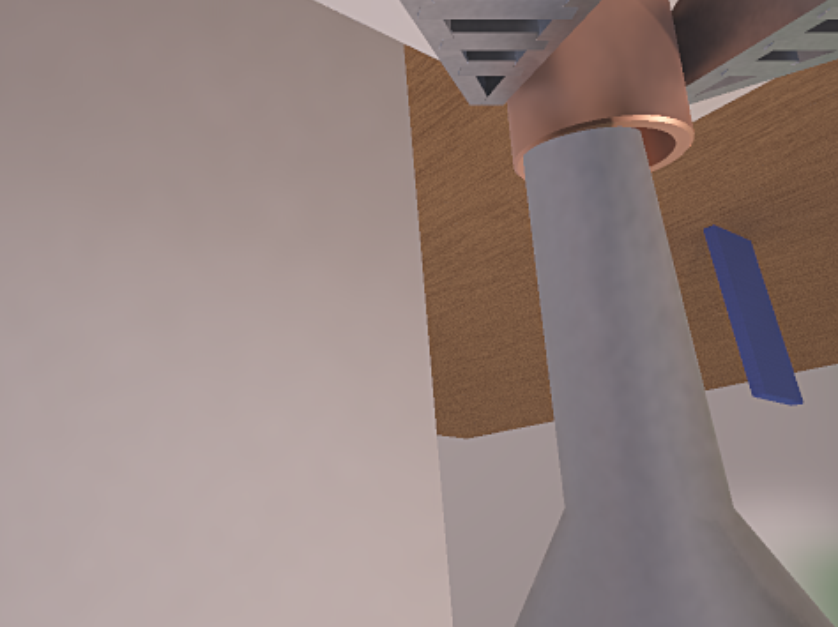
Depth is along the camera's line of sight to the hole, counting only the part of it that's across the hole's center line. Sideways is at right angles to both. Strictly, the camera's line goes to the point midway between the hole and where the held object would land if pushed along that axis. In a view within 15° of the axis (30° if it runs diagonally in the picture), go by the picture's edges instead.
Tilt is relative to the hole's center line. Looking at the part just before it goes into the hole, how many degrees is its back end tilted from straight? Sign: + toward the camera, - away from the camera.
-7.9°
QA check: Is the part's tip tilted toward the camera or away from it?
The tip is tilted 7.9° toward the camera.
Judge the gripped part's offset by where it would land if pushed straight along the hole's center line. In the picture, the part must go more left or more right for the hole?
More right
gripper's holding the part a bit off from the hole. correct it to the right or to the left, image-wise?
to the right
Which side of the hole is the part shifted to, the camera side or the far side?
The camera side, 10 mm.
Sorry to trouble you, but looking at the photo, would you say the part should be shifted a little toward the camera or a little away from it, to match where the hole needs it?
away
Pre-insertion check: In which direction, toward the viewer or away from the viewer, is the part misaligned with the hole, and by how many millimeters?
Toward the viewer, 10 mm
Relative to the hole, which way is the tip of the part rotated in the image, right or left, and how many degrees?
Left, 2.2 degrees
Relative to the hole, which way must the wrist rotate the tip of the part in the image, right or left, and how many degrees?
Right, 2.2 degrees
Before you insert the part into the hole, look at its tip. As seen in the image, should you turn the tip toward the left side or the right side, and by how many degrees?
The right side, 2.2 degrees
